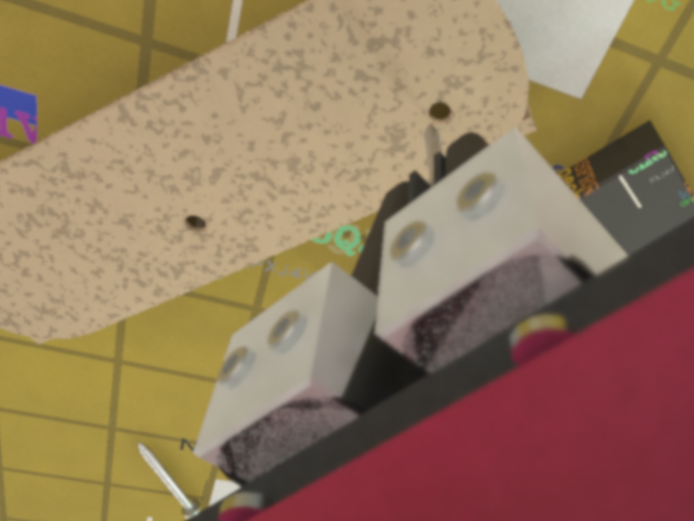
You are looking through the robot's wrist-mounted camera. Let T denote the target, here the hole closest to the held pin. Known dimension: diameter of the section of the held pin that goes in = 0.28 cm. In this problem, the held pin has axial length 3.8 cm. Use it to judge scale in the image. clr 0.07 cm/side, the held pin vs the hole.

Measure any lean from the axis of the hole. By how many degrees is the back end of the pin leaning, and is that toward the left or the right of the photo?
4°, toward the right.

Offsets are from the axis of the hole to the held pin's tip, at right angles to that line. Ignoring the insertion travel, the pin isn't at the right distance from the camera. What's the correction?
Bring it closer to the camera.

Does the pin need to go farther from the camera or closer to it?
Closer to the camera, by 1.4 mm.

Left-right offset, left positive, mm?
1.8 mm

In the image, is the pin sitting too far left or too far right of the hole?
Left

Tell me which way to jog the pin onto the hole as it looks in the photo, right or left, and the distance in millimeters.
Right, 1.8 millimeters

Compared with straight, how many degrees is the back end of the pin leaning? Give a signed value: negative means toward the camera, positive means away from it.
-2°

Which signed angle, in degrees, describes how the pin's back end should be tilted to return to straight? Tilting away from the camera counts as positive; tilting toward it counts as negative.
+2°

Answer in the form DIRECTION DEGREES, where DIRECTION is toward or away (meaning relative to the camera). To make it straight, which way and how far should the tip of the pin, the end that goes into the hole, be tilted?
toward 2
